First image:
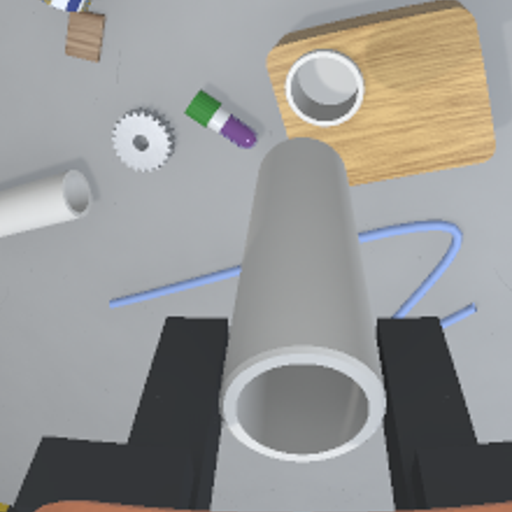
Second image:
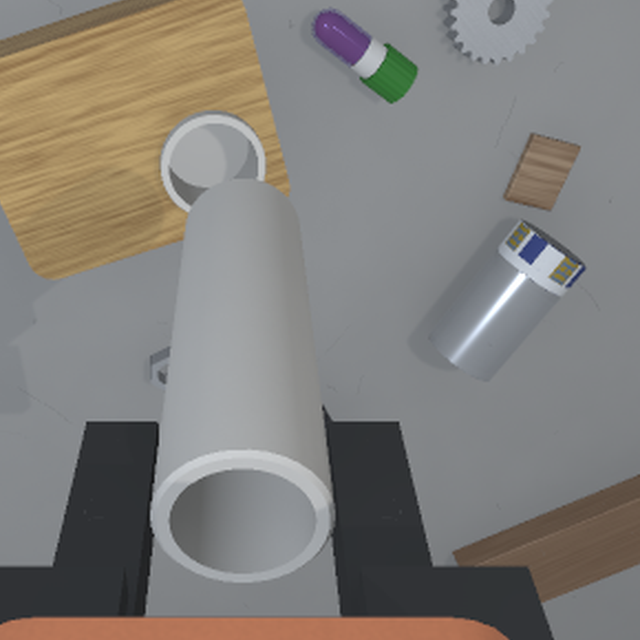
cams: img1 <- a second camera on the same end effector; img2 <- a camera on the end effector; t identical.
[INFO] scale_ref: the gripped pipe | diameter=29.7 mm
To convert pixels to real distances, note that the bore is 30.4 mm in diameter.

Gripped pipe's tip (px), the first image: [302, 179]
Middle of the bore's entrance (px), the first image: [324, 89]
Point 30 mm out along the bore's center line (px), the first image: [316, 111]
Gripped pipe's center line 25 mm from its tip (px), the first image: [302, 212]
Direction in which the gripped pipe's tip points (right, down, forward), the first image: [0.00, -0.47, 0.88]
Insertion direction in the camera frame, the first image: [0.13, -0.52, 0.85]
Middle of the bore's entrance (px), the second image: [214, 168]
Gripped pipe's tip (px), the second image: [242, 233]
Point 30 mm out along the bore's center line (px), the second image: [224, 201]
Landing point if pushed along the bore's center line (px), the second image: [212, 143]
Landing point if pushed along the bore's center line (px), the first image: [324, 107]
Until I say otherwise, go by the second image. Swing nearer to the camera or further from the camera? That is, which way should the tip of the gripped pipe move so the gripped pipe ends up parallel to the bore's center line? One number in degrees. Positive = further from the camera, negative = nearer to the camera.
1
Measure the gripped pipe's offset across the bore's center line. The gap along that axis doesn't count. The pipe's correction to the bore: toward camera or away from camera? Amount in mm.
Away from camera, 8.2 mm.
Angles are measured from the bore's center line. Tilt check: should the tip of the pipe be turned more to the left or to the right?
left
